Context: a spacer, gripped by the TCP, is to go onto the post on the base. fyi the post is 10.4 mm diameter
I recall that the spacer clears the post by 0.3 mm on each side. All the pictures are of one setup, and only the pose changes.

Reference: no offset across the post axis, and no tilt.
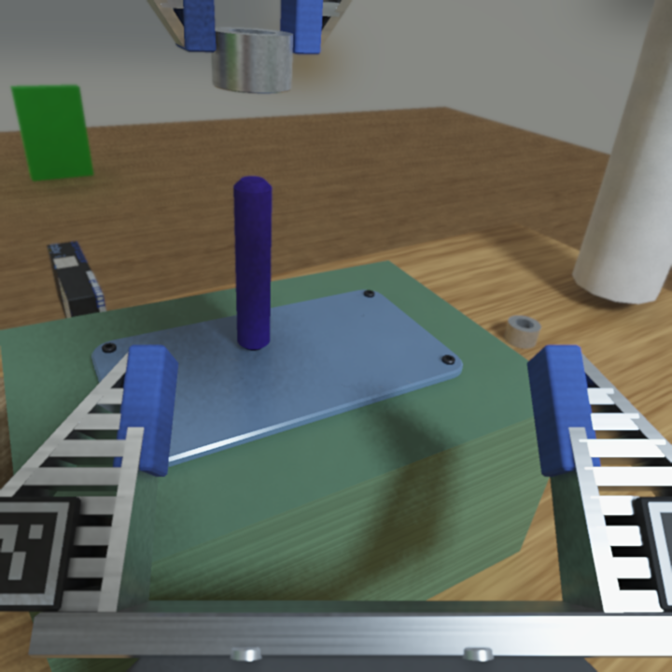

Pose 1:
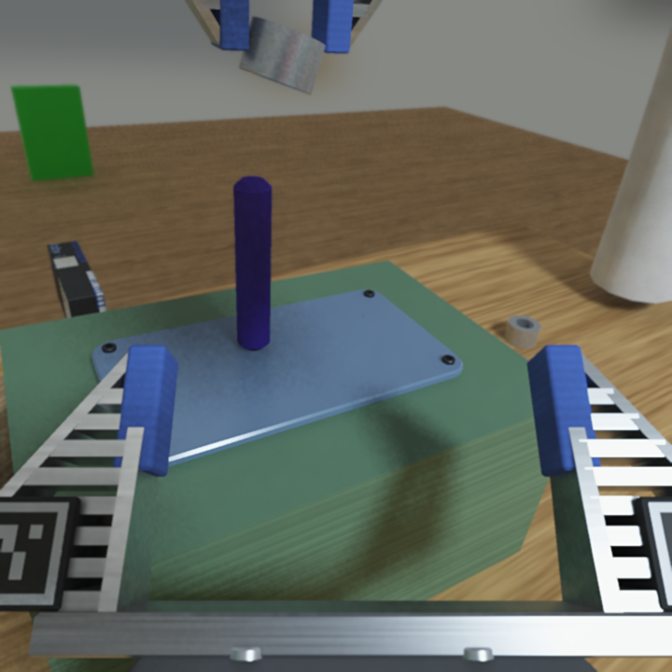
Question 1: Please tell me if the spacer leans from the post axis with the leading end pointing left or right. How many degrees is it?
Left, 16°
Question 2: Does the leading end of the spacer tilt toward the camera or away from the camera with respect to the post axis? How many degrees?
Toward, 8°
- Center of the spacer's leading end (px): [275, 81]
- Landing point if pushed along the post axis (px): [273, 173]
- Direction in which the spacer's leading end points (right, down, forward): [-0.32, 0.87, 0.36]

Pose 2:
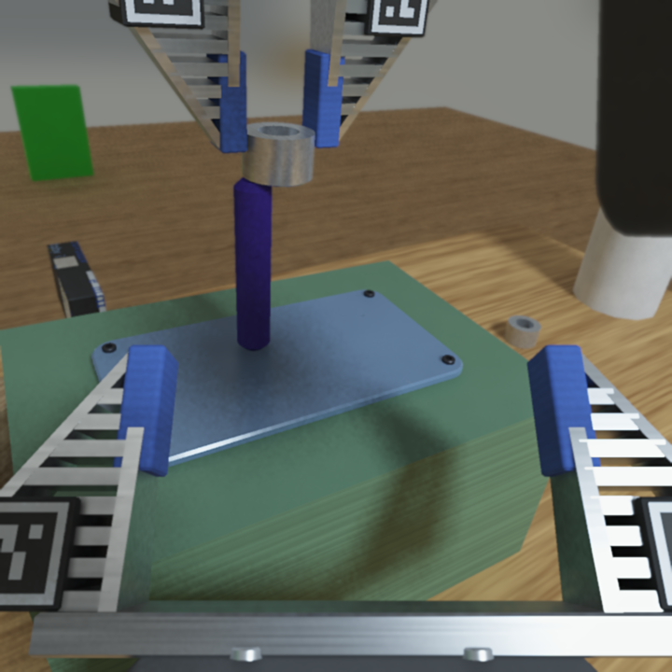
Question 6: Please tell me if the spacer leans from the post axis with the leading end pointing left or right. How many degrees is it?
0°
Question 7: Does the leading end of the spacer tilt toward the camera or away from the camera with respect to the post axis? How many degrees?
0°
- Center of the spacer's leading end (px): [277, 175]
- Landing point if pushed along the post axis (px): [277, 176]
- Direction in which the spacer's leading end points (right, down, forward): [-0.07, 0.84, 0.54]
